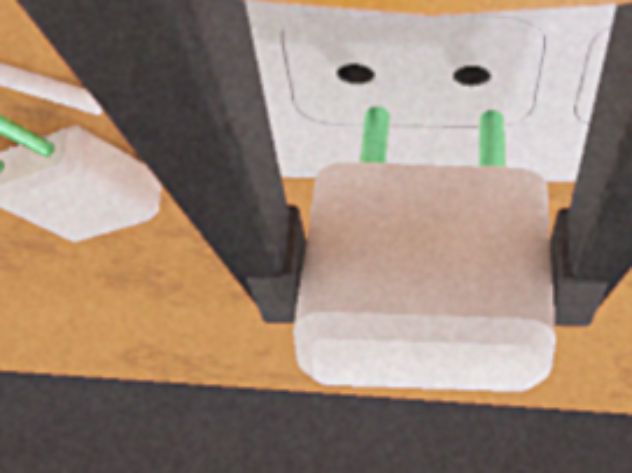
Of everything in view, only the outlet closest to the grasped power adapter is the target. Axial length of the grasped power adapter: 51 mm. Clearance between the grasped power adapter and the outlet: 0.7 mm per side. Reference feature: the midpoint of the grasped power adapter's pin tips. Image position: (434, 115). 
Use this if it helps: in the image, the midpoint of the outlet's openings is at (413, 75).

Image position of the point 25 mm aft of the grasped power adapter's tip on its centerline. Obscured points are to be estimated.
(429, 224)
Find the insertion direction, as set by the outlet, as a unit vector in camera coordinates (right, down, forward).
[0.01, -0.92, 0.40]
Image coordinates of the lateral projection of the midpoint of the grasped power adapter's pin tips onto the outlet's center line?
(413, 99)
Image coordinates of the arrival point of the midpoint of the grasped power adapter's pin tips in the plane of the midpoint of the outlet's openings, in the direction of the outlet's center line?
(434, 91)
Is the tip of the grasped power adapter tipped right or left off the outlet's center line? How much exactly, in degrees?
Right, 2 degrees
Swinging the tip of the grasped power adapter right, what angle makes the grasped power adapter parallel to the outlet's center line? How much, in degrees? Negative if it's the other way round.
-2
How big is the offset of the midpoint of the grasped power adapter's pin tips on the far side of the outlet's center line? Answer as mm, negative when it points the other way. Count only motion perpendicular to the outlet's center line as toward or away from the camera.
5
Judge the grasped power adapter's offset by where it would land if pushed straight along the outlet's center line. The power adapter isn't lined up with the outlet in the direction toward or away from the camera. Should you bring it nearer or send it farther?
Nearer
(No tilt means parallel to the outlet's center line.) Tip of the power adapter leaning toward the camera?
No
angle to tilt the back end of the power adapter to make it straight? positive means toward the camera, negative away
-18°
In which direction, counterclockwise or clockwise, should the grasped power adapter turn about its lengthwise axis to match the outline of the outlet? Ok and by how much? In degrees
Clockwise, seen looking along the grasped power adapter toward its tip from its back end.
0 degrees
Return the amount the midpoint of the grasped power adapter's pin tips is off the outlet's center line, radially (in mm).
6 mm
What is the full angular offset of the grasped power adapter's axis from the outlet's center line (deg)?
18 degrees
